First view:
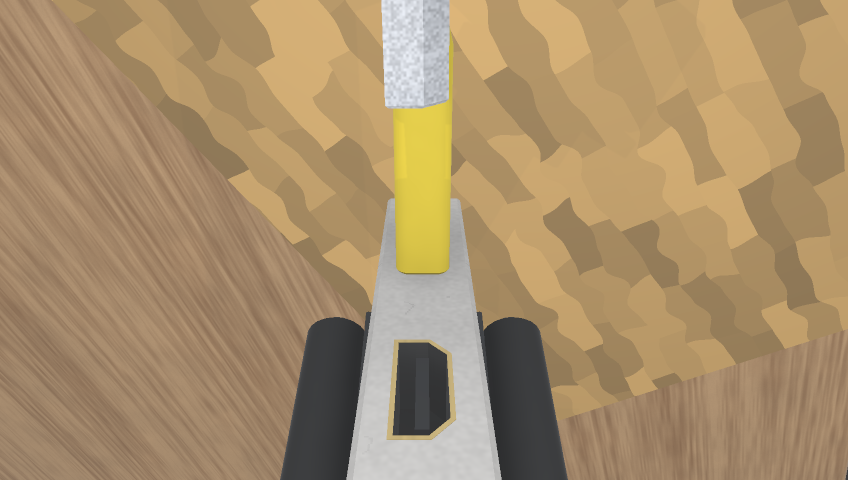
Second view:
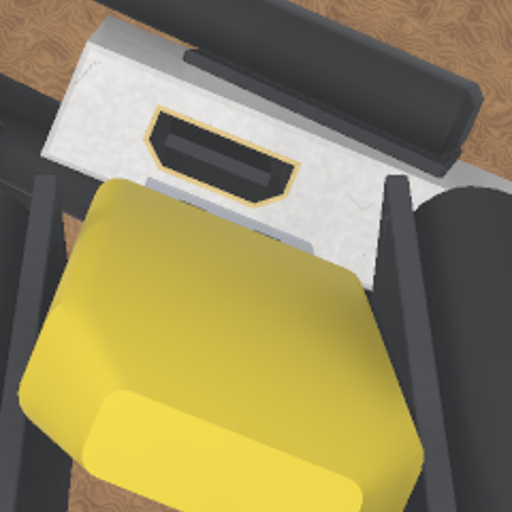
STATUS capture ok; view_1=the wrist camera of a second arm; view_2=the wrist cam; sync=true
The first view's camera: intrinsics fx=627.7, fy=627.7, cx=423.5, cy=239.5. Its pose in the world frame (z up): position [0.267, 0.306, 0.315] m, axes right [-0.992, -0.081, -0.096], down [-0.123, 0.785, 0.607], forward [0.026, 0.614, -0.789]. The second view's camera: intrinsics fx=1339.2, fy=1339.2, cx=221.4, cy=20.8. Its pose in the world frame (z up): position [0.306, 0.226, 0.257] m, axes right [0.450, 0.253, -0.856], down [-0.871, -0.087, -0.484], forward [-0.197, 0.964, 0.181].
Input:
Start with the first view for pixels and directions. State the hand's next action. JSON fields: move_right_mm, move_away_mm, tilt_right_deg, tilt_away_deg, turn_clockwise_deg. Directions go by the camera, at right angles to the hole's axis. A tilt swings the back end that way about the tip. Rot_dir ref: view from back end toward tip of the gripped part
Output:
{"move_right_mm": 0.3, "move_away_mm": -0.1, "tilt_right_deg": 1, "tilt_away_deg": 0, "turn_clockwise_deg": 0}
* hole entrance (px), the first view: x=422, y=384
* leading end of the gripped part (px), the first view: x=418, y=90
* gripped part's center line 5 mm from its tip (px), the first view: x=417, y=23
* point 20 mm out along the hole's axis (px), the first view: x=422, y=191
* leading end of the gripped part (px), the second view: x=219, y=234
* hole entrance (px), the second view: x=218, y=161
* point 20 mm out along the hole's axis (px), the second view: x=217, y=210
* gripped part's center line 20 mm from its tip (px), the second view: x=220, y=314
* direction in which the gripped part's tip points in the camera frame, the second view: [-0.01, -0.10, 1.00]
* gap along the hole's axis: 0.0285 m
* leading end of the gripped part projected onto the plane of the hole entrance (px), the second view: x=219, y=159
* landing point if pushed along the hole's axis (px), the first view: x=419, y=383
